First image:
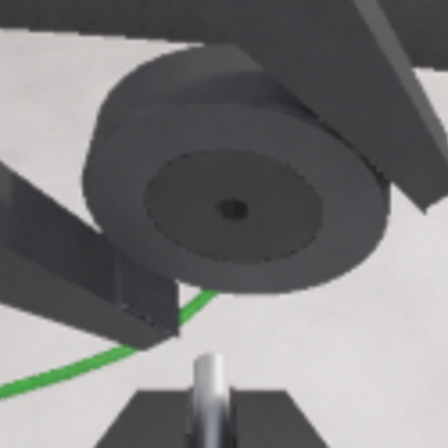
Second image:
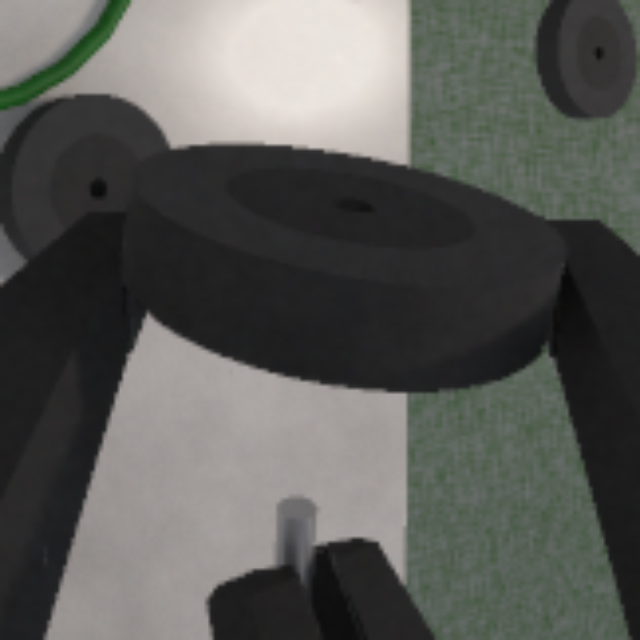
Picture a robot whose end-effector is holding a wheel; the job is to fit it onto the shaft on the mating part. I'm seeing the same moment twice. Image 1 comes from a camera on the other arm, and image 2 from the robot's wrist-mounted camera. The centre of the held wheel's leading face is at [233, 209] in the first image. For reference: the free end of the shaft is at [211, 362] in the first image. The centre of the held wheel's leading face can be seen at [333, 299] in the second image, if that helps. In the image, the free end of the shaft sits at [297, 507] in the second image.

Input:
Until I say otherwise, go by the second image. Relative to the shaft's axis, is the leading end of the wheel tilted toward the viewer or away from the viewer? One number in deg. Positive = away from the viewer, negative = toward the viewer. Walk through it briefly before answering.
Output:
Leading end at [333, 299]
10 mm back along its center line: [349, 217]
If it were straight, that would be at [339, 218]
The difference has a component of 2.2 px away from the viewer
At about 3.13 px/mm, that's 2.2 / 3.13 = 0.7 mm
Its back end leans asin(0.7 / 10) = 4° that way, so its leading end points toward the viewer
Answer: -4

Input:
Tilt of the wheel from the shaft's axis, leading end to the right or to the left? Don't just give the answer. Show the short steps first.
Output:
Leading end at [333, 299]
10 mm back along its center line: [349, 217]
If it were straight, that would be at [339, 218]
The difference has a component of 9.7 px to the right
At about 8.98 px/mm, that's 9.7 / 8.98 = 1.1 mm
Its back end leans asin(1.1 / 10) = 6° that way, so its leading end points to the left
Answer: Left
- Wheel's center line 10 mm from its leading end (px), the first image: [240, 162]
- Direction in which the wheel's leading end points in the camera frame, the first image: [-0.13, 0.82, -0.55]
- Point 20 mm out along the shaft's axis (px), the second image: [305, 366]
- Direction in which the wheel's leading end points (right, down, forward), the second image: [-0.18, 0.96, 0.21]
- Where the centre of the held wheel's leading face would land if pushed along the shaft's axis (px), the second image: [319, 499]
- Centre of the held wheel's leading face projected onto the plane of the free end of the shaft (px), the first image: [235, 361]
